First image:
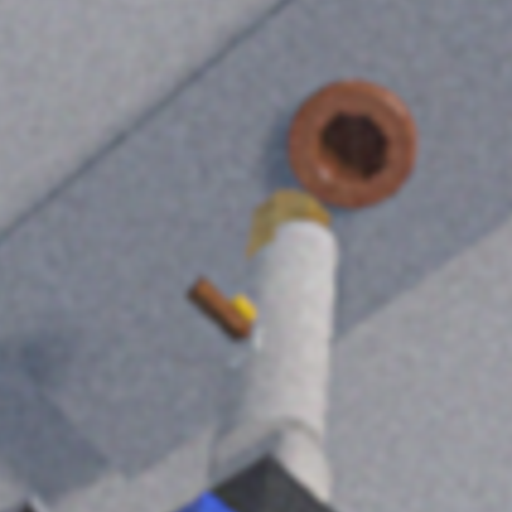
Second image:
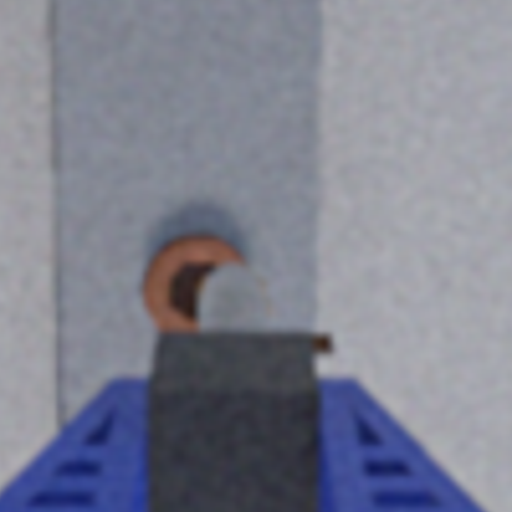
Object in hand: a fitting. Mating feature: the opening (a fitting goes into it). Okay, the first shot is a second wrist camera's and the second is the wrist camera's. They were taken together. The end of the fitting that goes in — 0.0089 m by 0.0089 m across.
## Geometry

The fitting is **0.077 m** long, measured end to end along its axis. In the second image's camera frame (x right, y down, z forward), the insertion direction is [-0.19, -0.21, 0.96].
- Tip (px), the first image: (290, 222)
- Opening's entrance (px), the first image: (350, 149)
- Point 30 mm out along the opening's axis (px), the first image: (318, 237)
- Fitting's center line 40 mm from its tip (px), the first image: (266, 443)
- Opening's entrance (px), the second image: (199, 290)
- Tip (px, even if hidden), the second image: (233, 295)
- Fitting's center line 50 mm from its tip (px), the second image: (233, 400)
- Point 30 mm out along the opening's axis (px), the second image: (238, 350)
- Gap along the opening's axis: 20.5 mm
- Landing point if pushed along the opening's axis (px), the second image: (207, 259)
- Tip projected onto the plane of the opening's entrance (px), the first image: (315, 164)
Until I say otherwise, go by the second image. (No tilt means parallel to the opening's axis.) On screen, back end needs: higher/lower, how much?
Lower, 3°
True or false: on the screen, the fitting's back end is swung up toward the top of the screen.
True
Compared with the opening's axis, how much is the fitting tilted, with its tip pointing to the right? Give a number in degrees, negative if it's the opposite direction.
11
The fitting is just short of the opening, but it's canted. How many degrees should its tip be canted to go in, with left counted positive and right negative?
+11°
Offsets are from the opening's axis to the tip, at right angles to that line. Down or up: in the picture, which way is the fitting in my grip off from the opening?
up
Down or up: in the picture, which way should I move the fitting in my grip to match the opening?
down
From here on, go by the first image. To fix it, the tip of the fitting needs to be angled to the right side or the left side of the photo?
It needs to be angled to the right side.
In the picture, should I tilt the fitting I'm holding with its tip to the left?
No
